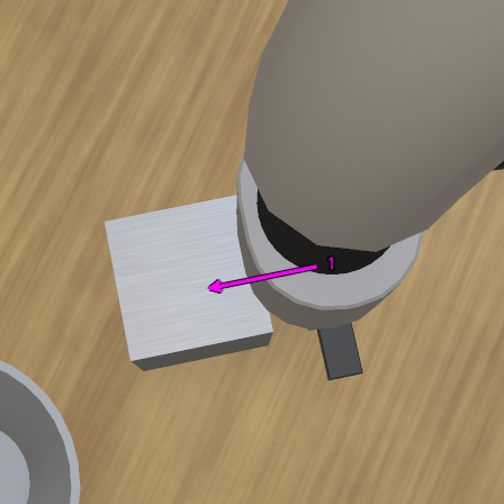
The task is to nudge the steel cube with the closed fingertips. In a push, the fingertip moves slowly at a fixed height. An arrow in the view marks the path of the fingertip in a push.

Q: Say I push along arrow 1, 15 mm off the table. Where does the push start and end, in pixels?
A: From [315, 266] to [210, 288]

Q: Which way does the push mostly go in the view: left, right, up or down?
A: left

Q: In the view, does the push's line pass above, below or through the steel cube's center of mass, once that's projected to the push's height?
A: Through it

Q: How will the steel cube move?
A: It slides along with almost no turn.
